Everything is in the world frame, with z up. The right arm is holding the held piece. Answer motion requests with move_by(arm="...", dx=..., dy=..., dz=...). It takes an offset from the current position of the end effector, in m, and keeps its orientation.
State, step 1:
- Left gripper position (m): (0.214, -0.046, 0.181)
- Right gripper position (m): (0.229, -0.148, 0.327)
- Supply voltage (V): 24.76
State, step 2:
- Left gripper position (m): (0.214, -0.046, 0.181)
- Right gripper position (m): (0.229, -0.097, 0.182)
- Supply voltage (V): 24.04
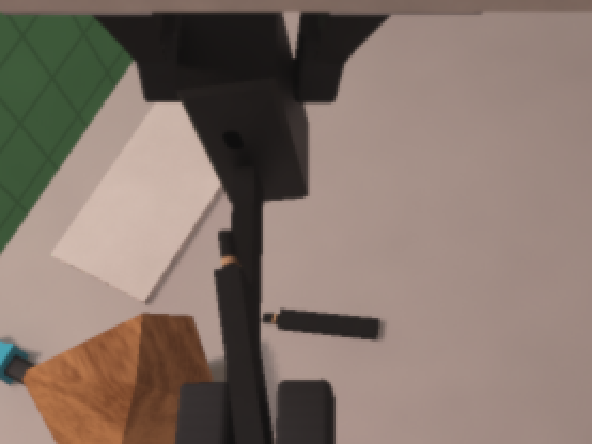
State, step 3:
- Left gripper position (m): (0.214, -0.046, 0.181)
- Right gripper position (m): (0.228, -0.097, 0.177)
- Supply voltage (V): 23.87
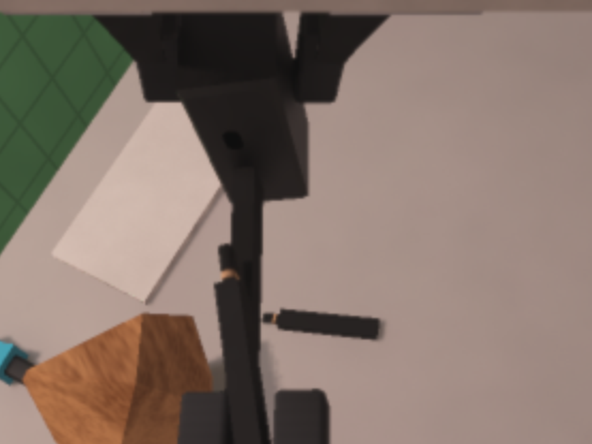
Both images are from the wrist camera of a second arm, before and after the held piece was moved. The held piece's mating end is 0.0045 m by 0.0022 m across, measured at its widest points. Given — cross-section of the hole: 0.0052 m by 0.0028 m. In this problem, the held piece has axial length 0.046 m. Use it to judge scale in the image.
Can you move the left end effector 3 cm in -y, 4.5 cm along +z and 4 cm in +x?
move_by(arm="left", dx=0.040, dy=-0.030, dz=0.045)

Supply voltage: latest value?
23.87 V
